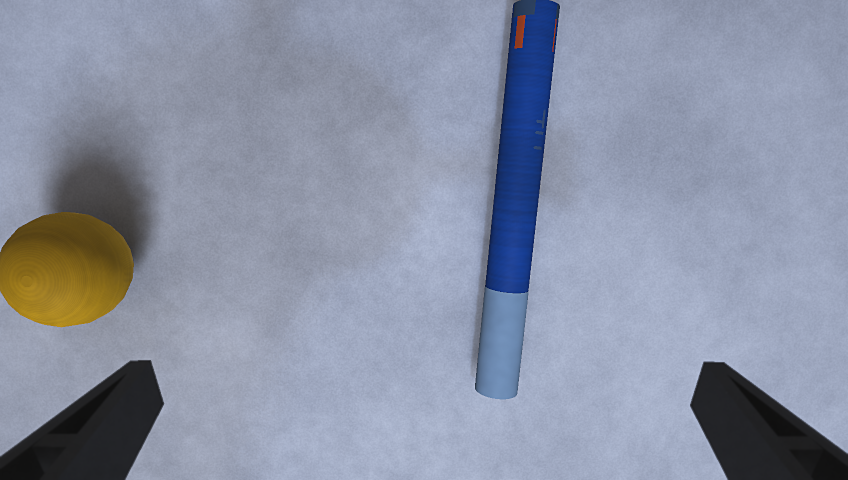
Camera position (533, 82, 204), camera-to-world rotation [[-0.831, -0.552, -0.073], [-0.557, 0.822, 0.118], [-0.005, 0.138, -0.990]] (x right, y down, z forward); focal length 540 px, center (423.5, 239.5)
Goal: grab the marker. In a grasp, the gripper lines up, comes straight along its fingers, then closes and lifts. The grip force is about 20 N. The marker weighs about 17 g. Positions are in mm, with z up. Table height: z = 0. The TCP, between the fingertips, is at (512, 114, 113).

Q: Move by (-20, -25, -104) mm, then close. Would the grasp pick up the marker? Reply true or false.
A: true

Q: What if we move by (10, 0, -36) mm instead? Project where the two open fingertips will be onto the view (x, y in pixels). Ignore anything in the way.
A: (195, 302) and (591, 303)

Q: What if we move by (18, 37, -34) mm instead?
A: (89, 405) and (478, 407)

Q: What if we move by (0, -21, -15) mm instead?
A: (244, 272) and (723, 273)

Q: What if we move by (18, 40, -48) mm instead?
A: (114, 393) and (465, 394)
